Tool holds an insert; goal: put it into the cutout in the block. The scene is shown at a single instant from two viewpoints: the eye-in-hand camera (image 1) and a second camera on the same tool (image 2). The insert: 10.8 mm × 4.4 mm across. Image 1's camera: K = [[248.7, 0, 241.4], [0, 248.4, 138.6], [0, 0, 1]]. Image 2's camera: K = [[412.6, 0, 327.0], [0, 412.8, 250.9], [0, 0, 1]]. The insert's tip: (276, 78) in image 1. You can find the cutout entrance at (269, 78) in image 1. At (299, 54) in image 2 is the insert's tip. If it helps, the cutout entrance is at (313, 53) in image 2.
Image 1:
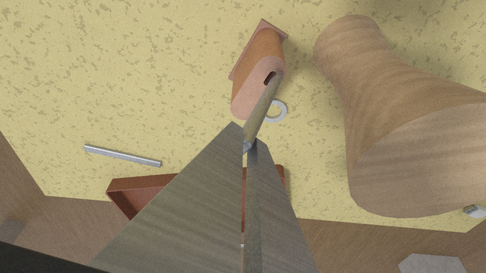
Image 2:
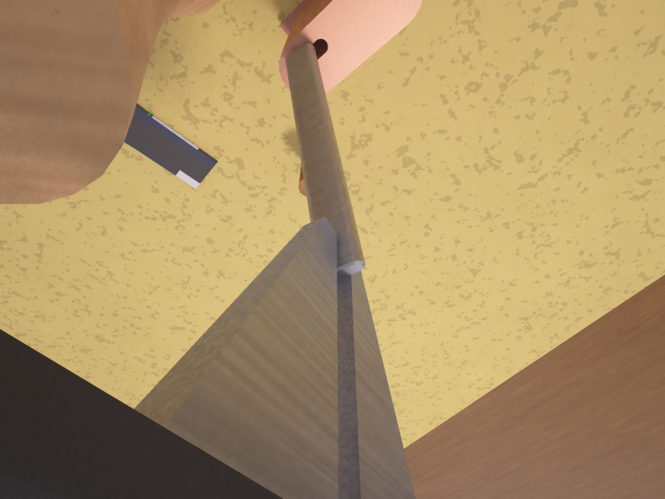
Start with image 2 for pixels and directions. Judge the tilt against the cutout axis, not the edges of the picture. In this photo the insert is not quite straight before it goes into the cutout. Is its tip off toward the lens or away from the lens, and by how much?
Toward the lens, 11.1°
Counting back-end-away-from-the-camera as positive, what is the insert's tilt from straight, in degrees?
11.1 degrees
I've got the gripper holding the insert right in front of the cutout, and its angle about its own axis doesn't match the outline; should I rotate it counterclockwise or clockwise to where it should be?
Rotate it 11.7° counterclockwise.
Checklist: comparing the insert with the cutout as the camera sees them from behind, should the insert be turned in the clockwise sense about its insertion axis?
No
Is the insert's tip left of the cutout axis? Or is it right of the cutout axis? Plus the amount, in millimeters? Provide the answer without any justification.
Left, 4 mm
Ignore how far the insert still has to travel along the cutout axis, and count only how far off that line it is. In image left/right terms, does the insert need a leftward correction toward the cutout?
No
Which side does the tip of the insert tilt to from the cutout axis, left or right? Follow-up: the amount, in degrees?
Left, 13.2°
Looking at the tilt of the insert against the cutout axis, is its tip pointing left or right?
Left
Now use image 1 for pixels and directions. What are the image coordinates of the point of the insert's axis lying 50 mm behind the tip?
(260, 109)
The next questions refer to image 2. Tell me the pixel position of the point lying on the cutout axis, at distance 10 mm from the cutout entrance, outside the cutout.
(312, 62)
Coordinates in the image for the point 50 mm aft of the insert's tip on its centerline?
(319, 157)
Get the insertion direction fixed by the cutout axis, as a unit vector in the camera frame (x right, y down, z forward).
[0.03, -0.66, 0.75]
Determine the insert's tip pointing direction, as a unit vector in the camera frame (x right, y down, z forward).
[-0.14, -0.82, 0.56]
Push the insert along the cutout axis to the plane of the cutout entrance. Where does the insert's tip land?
(300, 52)
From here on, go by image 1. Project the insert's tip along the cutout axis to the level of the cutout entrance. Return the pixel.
(276, 76)
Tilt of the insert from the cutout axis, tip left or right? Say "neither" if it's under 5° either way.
Right
